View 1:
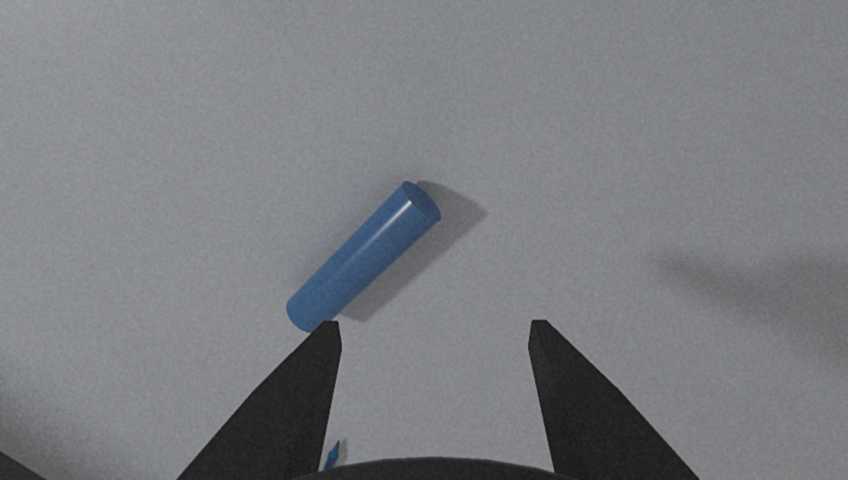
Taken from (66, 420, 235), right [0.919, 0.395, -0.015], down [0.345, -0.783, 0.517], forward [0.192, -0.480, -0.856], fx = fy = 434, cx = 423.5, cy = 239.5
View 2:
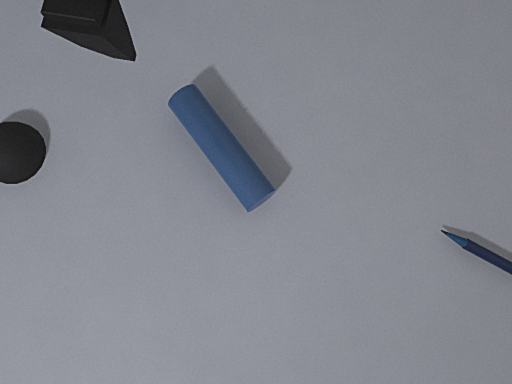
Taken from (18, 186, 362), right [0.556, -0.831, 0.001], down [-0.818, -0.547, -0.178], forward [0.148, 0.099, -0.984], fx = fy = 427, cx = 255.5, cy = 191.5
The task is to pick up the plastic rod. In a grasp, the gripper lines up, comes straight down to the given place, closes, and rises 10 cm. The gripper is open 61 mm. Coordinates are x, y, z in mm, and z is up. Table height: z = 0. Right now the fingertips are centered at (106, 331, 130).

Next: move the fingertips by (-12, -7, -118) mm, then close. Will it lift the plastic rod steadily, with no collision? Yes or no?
No

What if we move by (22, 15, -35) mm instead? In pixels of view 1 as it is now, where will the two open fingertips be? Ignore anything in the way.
(421, 261) and (580, 260)

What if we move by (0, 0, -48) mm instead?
(360, 253) and (507, 252)
